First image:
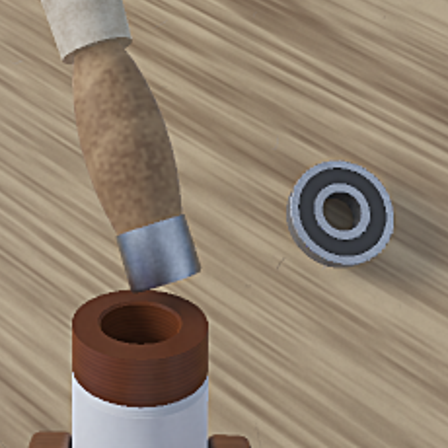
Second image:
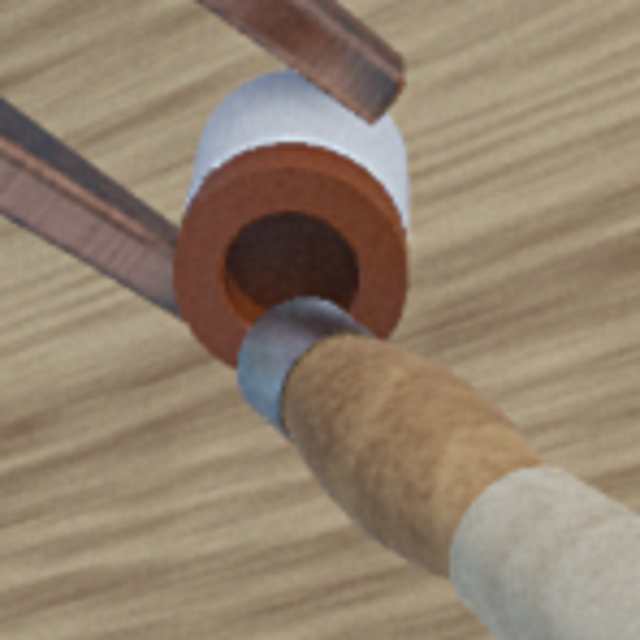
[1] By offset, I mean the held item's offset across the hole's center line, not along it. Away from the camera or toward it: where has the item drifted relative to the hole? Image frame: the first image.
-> Away from it

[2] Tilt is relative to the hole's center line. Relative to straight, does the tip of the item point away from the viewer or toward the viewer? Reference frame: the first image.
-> toward

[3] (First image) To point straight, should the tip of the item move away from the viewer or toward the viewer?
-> away

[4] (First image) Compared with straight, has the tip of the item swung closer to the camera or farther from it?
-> closer

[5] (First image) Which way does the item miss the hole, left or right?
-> right

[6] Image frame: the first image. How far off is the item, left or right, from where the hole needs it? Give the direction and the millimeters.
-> 4 mm right

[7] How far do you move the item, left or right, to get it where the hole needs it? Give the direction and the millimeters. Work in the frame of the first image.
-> 4 mm left

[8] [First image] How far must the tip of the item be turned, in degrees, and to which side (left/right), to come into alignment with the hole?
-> 18 degrees, left

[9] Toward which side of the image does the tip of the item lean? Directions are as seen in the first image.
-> Right
